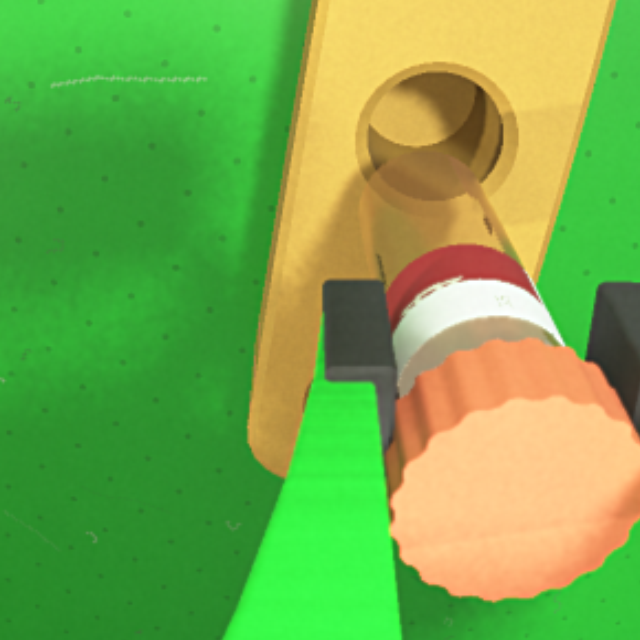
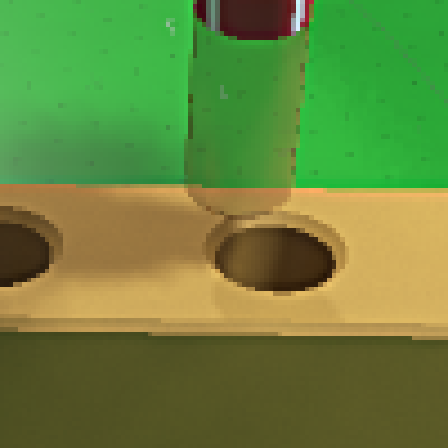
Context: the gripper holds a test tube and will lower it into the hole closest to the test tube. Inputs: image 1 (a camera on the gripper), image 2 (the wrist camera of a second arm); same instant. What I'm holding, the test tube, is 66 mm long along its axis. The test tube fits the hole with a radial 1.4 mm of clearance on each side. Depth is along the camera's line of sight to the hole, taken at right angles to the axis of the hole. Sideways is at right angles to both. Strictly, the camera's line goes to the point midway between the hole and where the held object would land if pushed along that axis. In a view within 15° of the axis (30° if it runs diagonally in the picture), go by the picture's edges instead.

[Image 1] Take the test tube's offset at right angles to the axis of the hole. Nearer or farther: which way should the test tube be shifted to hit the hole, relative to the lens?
Nearer
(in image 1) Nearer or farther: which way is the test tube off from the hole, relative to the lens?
Farther
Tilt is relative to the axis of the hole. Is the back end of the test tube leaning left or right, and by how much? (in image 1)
Right, 2°
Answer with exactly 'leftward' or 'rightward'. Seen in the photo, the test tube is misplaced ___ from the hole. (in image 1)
leftward
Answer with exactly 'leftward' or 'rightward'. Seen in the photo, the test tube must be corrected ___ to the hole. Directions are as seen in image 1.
rightward
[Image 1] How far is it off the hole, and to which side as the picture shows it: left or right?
5.5 mm to the left
